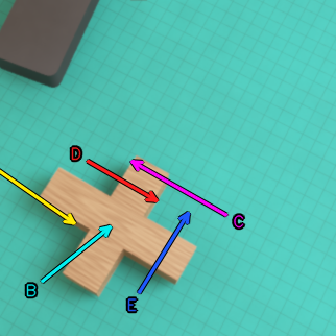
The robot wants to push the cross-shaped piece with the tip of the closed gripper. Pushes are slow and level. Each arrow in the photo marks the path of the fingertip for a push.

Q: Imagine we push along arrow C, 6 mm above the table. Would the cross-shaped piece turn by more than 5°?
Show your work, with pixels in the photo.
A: The push goes from [225, 214] to [132, 161].
In the photo, it goes mostly left.
The center of mass is at [117, 226].
The push's line passes above the center of mass.
Pushing left, above the center of mass, turns it counterclockwise.
Answer: Yes
